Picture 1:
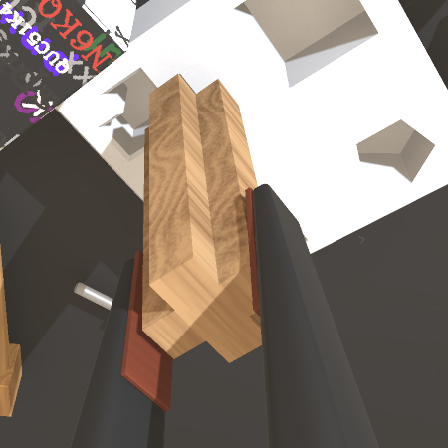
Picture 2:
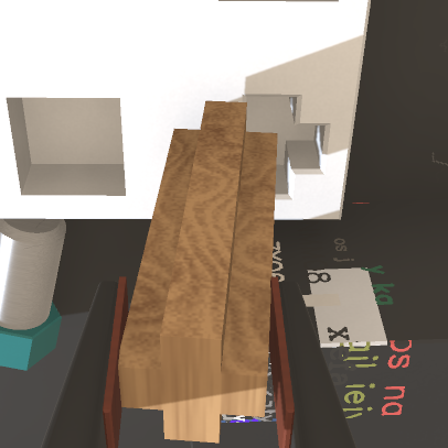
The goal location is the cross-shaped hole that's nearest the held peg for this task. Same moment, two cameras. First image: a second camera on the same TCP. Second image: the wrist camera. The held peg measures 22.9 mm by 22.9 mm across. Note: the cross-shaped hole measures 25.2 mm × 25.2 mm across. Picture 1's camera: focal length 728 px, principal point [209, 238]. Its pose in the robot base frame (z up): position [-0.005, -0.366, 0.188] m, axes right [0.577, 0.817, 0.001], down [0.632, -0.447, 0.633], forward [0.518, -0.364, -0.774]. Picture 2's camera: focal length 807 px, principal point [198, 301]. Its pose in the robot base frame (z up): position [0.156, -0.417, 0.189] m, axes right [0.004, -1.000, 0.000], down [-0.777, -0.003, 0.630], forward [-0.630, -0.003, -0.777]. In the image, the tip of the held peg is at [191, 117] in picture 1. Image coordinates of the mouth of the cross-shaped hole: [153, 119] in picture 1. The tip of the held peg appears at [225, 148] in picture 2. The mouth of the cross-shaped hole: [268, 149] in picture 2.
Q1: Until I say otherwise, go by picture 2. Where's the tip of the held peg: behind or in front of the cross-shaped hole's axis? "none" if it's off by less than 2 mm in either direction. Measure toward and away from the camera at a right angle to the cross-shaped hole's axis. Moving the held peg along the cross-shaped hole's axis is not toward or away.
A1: in front
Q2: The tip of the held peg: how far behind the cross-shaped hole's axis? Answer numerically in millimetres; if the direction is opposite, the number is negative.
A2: -4.2
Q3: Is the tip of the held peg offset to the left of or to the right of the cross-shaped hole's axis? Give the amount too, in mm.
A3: 9.8 mm left
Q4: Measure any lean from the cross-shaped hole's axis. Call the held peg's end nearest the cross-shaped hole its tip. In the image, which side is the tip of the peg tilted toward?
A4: Right
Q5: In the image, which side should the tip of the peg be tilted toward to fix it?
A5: Left
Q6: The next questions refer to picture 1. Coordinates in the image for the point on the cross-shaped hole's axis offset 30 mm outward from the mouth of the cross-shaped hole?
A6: [145, 186]
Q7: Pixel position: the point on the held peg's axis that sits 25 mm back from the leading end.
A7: [196, 166]
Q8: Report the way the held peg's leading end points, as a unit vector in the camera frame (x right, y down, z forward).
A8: [-0.07, -0.57, 0.82]
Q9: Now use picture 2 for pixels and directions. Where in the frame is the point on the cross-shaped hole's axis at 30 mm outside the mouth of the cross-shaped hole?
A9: [278, 220]
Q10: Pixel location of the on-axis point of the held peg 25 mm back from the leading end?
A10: [216, 210]
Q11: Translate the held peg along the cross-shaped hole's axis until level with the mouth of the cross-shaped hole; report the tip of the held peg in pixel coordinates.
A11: [224, 138]
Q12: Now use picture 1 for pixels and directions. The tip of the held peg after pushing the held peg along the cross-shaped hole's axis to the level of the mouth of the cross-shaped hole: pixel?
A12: [191, 107]
